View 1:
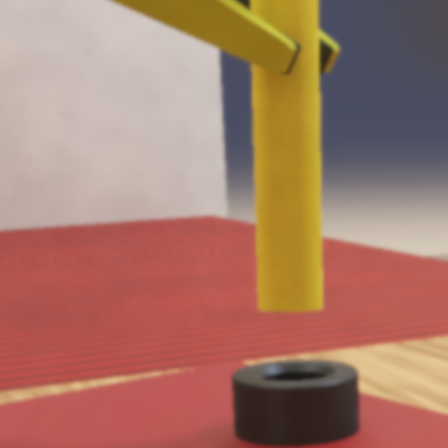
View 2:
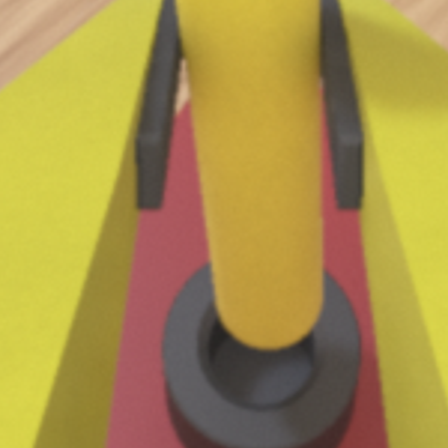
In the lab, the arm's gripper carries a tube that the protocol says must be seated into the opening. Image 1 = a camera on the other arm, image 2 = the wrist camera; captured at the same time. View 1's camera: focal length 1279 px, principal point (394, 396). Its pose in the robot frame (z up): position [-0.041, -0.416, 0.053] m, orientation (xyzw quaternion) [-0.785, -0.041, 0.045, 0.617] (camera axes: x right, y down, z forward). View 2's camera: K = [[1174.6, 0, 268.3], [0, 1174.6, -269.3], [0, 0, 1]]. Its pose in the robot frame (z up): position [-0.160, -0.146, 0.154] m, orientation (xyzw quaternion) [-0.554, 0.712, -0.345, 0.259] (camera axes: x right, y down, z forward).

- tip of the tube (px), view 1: (290, 308)
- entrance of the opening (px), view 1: (295, 372)
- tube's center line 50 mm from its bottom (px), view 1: (285, 51)
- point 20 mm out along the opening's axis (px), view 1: (291, 274)
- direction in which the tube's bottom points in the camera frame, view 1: [0.01, 0.98, 0.19]
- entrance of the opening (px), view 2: (261, 341)
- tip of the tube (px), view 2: (269, 293)
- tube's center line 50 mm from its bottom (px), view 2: (251, 46)
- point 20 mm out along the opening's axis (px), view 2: (263, 265)
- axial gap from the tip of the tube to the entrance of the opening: 13.4 mm
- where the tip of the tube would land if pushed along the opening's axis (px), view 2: (268, 342)
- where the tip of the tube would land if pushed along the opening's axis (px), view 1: (292, 372)

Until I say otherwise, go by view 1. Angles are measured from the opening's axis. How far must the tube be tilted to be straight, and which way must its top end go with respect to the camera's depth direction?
3 degrees, top end toward the camera

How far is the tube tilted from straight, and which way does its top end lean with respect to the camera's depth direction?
3 degrees, top end away from the camera

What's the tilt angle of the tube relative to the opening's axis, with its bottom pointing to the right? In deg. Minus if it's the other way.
-1
